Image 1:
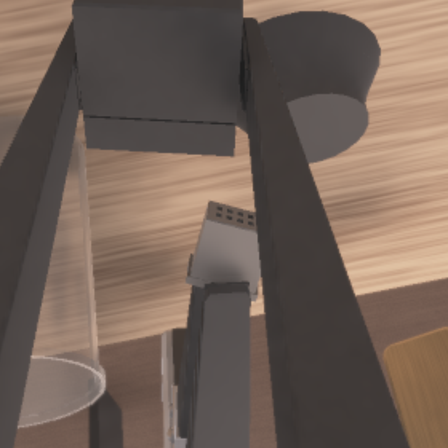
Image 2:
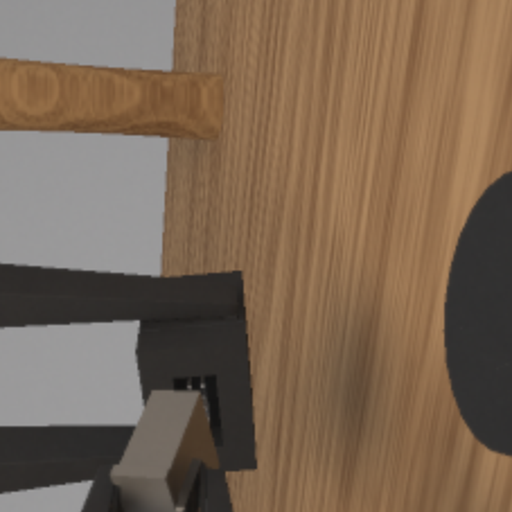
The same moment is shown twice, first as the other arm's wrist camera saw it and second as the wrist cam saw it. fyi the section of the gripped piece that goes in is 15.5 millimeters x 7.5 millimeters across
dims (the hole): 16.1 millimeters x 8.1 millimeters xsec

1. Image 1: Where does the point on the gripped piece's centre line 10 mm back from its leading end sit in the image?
[229, 252]
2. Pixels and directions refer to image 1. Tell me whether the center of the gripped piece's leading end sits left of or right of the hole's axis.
Right
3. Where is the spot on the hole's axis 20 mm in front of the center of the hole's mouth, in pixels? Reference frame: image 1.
[166, 181]
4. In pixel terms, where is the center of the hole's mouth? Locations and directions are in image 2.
[198, 412]
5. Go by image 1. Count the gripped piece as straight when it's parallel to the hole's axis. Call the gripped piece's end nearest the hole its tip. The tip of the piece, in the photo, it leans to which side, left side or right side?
right
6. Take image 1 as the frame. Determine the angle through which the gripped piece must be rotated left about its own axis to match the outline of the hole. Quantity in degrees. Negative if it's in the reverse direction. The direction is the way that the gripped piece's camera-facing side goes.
-4.2
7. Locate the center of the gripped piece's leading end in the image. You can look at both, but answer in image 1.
[240, 217]
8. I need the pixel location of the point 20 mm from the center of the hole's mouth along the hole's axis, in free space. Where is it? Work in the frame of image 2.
[196, 474]
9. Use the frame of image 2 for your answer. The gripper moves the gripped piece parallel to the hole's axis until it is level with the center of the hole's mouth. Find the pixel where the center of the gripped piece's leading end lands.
[192, 333]
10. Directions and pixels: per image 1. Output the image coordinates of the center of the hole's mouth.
[165, 115]
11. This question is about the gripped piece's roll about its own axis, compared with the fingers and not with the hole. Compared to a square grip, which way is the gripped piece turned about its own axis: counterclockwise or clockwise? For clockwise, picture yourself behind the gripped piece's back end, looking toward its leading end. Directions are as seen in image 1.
Counterclockwise
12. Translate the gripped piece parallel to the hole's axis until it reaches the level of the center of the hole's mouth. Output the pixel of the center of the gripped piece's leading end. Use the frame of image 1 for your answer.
[247, 117]
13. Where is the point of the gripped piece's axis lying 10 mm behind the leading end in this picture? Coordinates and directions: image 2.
[168, 475]
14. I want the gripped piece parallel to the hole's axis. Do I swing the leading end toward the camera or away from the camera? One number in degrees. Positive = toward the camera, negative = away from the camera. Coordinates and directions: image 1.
15.7
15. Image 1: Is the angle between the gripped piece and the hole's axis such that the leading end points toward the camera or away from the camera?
Away
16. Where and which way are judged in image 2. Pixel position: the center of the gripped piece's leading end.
[187, 427]
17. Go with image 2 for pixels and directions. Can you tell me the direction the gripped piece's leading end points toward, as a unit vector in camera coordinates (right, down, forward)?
[0.27, -0.69, 0.68]
